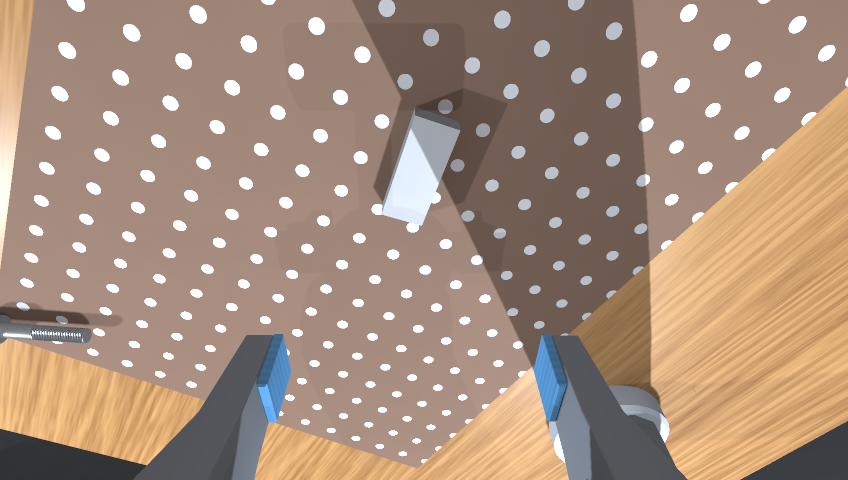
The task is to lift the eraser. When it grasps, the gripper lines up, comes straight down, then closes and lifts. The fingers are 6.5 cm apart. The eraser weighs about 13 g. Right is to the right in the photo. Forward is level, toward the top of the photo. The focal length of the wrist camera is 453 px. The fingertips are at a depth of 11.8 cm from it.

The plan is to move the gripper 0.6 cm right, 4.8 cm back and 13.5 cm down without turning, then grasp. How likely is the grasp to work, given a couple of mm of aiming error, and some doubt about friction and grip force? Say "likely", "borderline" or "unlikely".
unlikely

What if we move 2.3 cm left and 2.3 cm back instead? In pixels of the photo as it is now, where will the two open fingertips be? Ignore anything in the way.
(219, 407) and (445, 406)

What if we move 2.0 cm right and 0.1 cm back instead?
(364, 354) and (611, 354)

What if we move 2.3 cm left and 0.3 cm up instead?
(193, 362) and (449, 362)

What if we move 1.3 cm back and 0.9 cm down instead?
(302, 357) and (524, 357)

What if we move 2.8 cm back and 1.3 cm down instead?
(312, 379) and (515, 379)

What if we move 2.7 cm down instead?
(307, 285) and (517, 286)

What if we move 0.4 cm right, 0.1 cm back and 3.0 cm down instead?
(324, 281) and (529, 281)

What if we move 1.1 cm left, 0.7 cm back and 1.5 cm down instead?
(267, 328) and (487, 328)
